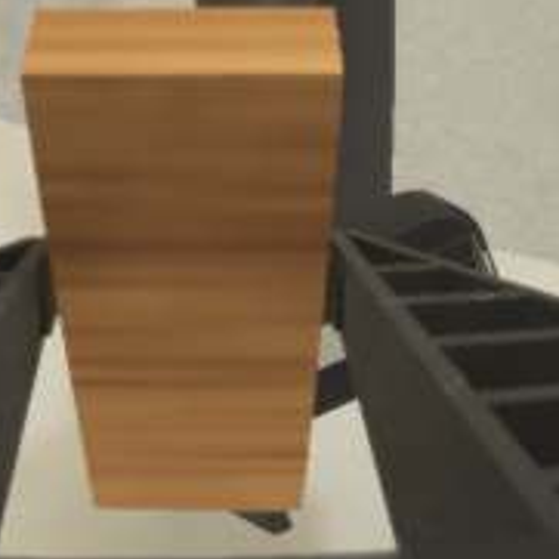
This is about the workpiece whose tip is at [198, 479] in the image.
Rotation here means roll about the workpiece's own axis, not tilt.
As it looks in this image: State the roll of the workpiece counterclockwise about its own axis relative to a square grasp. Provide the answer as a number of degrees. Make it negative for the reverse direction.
-2
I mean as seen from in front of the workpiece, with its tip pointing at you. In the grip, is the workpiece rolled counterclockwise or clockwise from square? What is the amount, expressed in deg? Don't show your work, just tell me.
2 degrees counterclockwise
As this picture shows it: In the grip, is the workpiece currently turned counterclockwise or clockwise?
clockwise
